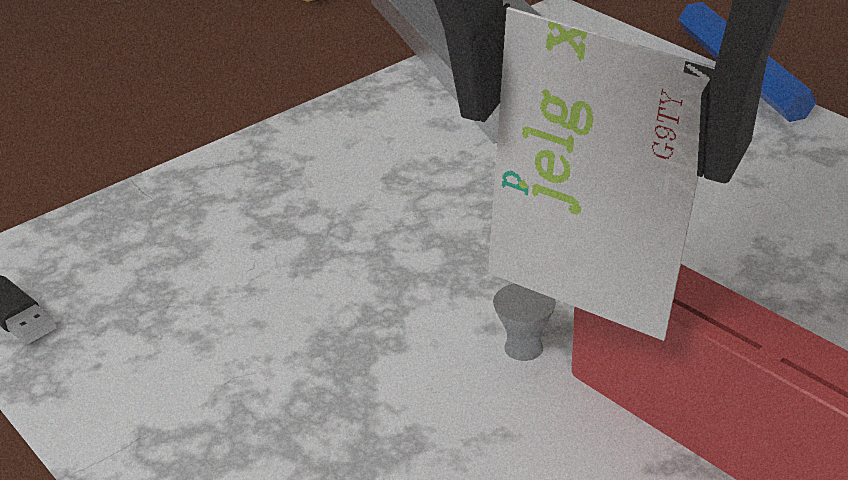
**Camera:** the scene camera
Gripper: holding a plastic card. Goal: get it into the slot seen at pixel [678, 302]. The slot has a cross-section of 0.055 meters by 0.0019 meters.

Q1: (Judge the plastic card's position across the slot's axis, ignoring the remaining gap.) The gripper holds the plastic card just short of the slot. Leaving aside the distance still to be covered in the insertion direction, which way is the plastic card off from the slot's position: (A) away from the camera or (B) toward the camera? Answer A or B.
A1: B

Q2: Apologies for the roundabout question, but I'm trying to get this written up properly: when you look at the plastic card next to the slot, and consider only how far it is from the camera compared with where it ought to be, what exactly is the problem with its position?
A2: It's too close to the camera

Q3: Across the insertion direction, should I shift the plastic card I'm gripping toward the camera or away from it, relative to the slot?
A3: I should shift it away from the camera.

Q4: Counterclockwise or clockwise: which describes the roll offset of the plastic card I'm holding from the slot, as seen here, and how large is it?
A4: Counterclockwise, 17°.

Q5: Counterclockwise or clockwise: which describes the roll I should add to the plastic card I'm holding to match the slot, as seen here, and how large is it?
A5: Clockwise, 17°.

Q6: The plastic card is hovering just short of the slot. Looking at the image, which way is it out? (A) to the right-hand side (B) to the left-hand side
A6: B

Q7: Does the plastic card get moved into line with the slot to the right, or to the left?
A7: right

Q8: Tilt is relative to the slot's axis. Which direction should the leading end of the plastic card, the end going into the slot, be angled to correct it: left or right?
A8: right

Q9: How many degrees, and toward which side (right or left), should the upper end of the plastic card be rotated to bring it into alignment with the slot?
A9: 4° to the left

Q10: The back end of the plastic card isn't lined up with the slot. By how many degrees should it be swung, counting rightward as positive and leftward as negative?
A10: -4°

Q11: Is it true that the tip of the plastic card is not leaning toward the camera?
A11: Yes

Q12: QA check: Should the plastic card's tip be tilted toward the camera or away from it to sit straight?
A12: The tip should be tilted 3° toward the camera.
